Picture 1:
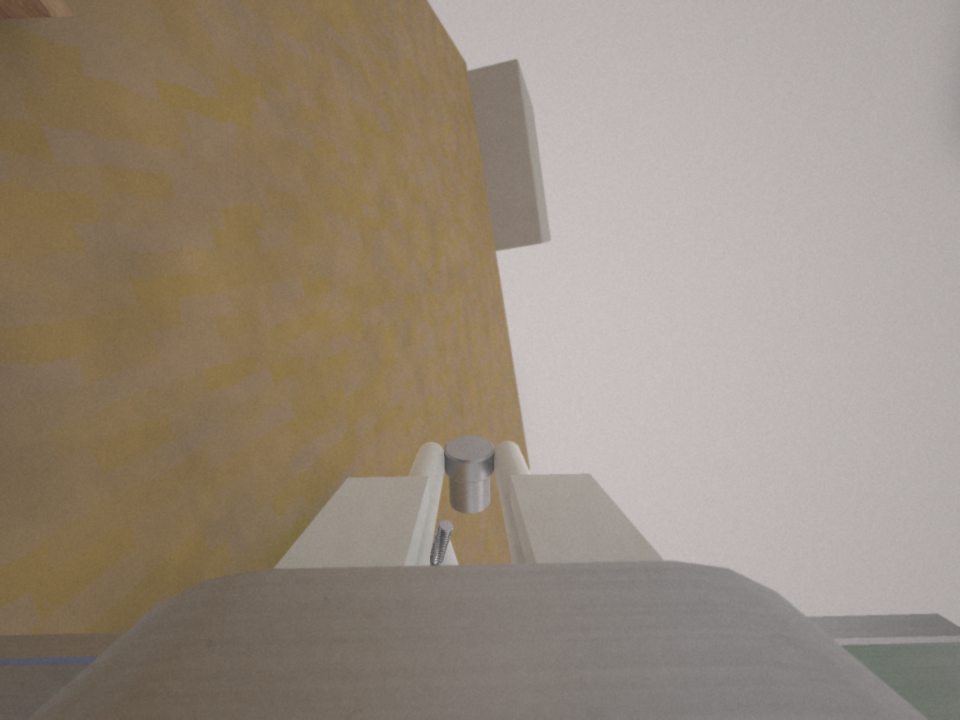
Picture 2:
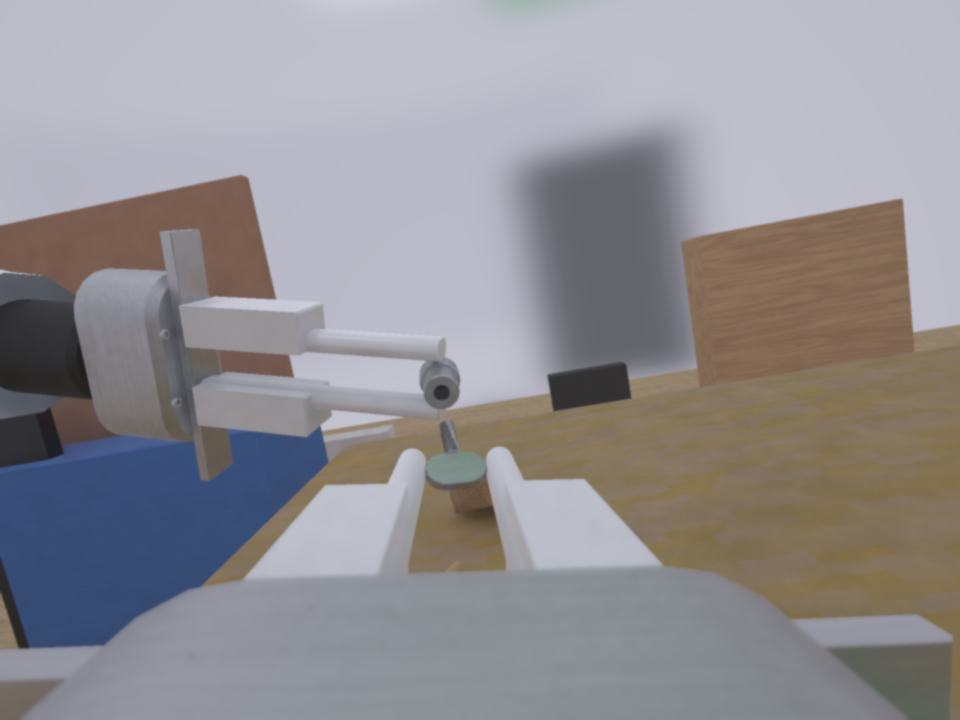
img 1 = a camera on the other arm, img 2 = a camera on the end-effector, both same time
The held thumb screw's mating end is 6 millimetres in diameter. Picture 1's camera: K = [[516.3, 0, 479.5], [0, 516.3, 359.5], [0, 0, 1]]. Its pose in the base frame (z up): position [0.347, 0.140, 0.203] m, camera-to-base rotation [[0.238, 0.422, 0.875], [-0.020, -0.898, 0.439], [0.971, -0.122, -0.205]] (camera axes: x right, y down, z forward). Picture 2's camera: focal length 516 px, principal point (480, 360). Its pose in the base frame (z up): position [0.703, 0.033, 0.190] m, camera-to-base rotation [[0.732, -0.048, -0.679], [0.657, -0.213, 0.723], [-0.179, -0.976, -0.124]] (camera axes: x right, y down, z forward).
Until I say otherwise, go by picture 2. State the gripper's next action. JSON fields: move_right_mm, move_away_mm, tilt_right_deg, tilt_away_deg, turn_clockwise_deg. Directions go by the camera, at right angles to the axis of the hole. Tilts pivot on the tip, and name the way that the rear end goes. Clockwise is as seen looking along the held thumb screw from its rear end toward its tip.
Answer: {"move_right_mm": 0.0, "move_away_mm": -9.4, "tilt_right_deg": -2, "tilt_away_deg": -15, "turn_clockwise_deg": 0}
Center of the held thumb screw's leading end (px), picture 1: (446, 525)
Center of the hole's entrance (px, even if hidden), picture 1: (469, 501)
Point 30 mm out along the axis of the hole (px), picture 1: (470, 562)
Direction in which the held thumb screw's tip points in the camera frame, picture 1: [0.25, -0.87, -0.42]
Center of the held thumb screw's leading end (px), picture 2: (446, 424)
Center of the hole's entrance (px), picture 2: (441, 392)
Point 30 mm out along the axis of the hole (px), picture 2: (446, 421)
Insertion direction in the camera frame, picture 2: [-0.12, -0.29, 0.95]
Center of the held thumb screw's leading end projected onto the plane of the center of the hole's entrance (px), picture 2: (444, 413)
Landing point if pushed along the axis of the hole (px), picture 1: (445, 499)
